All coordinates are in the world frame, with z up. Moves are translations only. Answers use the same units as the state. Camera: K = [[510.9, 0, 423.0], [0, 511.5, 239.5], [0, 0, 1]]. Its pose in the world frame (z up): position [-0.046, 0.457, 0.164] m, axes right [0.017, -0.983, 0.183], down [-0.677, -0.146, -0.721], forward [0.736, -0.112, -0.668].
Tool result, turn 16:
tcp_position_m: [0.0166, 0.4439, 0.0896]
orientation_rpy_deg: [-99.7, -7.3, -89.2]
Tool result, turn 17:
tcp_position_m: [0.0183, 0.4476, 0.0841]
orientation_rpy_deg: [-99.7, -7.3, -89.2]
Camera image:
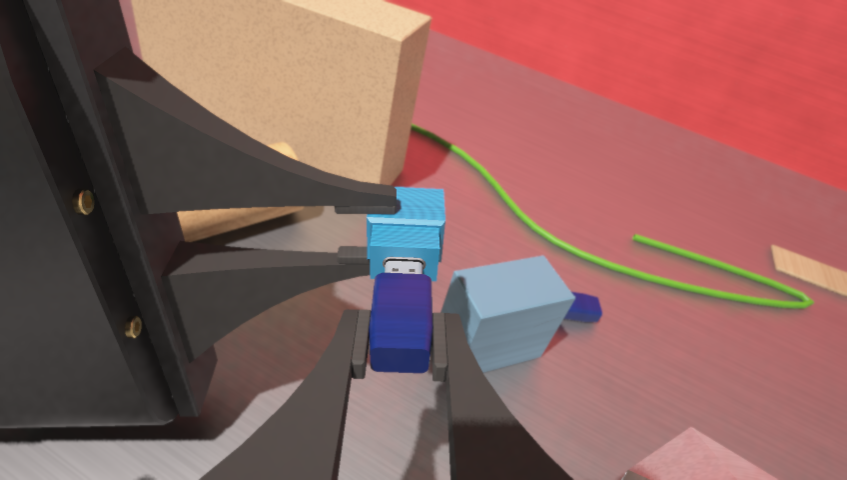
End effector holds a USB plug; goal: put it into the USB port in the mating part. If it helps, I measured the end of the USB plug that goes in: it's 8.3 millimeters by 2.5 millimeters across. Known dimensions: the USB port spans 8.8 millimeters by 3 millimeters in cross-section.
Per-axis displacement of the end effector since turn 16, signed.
[0.0017, 0.0037, -0.0055]
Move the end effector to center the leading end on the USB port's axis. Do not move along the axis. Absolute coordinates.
[0.0183, 0.4475, 0.0842]
